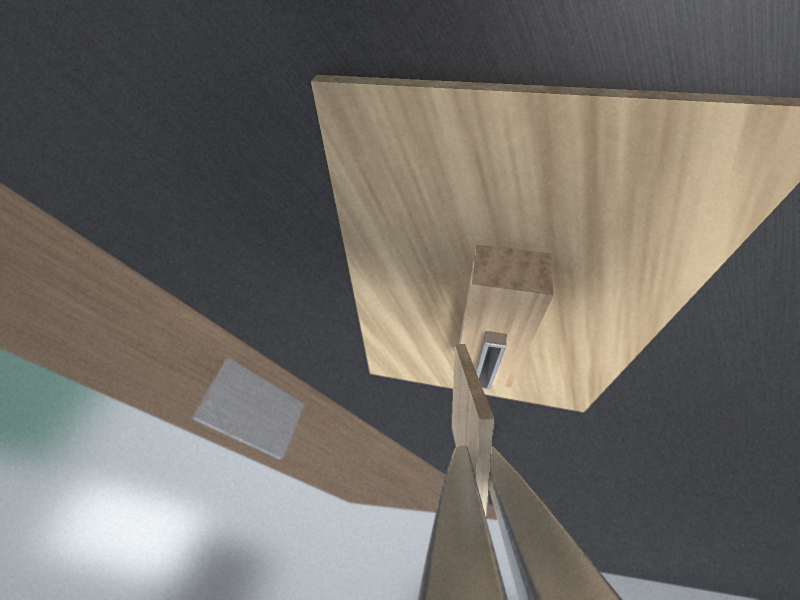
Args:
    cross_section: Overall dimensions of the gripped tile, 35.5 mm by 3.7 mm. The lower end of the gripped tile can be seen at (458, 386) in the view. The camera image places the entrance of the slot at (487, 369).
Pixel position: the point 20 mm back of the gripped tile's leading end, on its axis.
(467, 420)

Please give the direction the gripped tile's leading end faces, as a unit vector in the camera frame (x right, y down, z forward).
[0.00, -0.33, 0.94]

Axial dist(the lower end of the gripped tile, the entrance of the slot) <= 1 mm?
no

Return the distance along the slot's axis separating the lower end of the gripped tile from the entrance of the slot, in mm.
20

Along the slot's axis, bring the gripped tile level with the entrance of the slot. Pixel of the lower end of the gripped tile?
(463, 341)

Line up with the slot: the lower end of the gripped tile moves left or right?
right

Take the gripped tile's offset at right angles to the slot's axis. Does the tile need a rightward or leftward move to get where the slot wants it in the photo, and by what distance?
Rightward, 11 mm

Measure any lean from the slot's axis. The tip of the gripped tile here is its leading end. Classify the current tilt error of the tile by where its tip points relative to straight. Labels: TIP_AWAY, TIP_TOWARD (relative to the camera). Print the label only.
TIP_AWAY

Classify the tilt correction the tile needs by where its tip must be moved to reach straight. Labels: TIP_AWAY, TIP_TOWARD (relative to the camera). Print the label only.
TIP_TOWARD

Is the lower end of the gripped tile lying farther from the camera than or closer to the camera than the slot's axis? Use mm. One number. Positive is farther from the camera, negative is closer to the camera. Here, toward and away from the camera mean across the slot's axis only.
-20
